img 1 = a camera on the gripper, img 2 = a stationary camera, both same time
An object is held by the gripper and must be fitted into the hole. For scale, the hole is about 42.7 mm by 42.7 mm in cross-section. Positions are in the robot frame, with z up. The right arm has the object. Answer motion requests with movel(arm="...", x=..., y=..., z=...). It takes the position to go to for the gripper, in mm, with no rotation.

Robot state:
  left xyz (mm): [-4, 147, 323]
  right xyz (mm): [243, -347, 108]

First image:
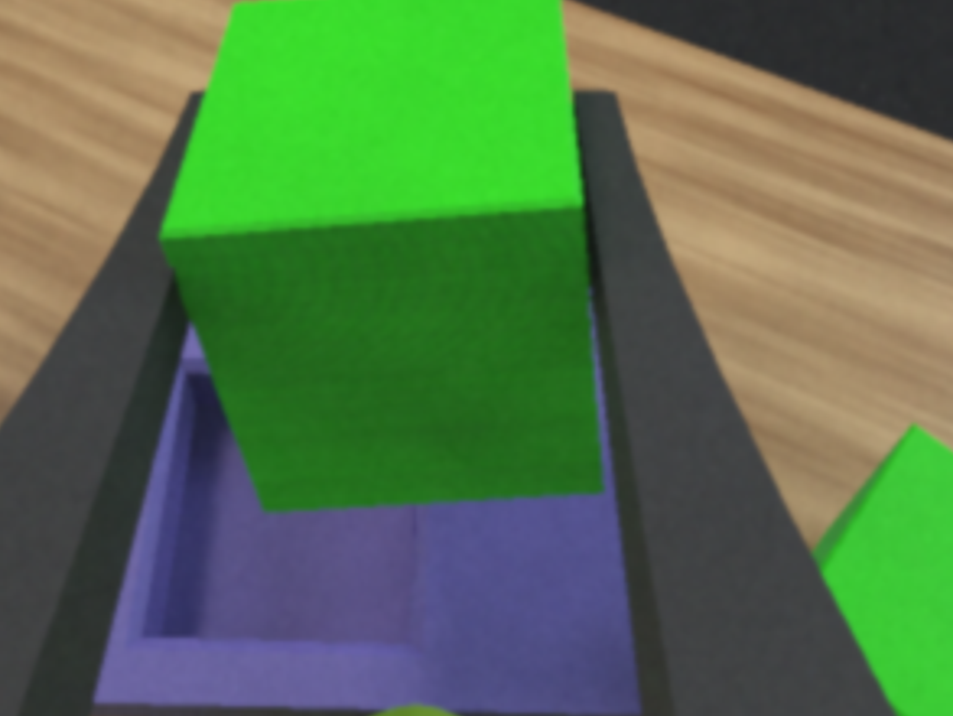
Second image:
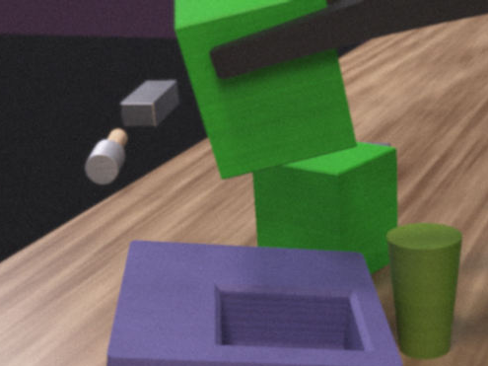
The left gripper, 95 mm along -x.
movel(arm="left", x=-99, y=147, z=323)
